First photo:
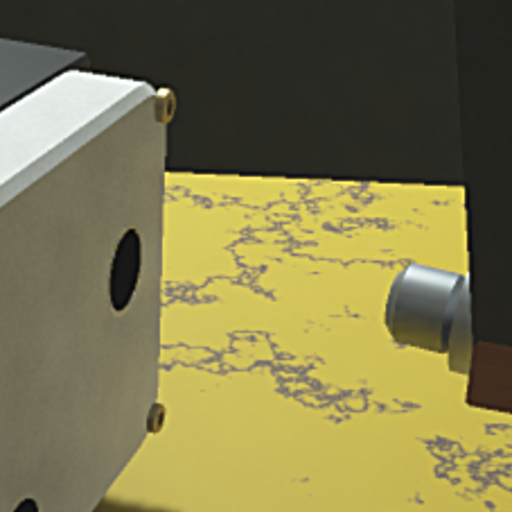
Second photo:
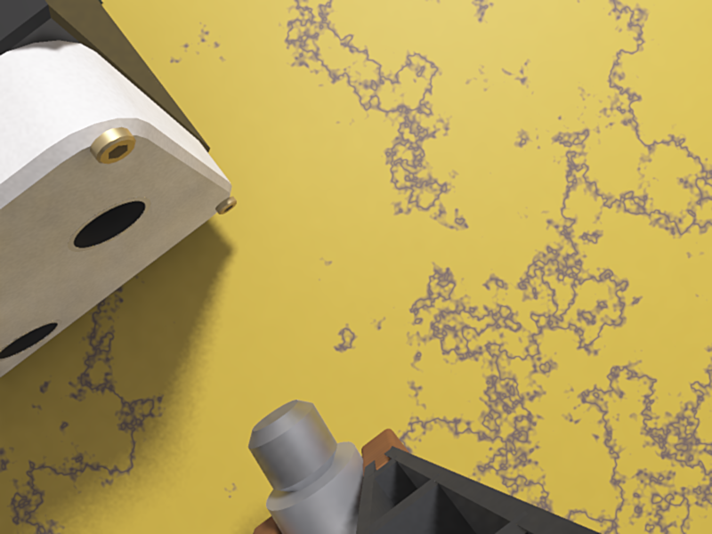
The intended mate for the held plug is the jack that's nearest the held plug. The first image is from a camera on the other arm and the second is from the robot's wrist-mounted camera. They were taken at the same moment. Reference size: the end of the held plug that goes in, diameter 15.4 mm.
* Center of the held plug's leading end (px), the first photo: (394, 299)
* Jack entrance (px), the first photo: (125, 270)
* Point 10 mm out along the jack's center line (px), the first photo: (175, 279)
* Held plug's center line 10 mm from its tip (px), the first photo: (444, 312)
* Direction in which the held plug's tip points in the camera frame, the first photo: [-0.95, -0.23, 0.20]
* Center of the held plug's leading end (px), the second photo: (275, 415)
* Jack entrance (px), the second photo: (110, 224)
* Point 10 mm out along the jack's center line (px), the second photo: (140, 263)
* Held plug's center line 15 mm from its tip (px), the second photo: (313, 478)
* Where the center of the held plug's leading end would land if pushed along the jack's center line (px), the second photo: (121, 212)
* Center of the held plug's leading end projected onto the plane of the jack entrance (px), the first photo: (133, 252)
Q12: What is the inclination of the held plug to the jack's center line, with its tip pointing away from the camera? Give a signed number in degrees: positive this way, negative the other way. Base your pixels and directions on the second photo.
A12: -2
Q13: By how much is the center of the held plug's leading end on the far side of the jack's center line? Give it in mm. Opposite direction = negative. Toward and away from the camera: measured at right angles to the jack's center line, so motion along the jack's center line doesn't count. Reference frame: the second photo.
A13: -3.2
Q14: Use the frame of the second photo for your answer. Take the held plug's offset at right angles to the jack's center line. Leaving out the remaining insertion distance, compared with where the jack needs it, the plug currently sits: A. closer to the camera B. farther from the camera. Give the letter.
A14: A
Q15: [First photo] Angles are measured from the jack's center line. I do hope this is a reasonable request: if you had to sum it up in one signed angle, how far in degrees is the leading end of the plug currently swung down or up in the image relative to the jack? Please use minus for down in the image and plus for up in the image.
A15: +3°
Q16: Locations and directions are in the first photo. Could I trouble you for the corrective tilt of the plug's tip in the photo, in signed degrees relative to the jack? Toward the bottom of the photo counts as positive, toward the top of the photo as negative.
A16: +3°
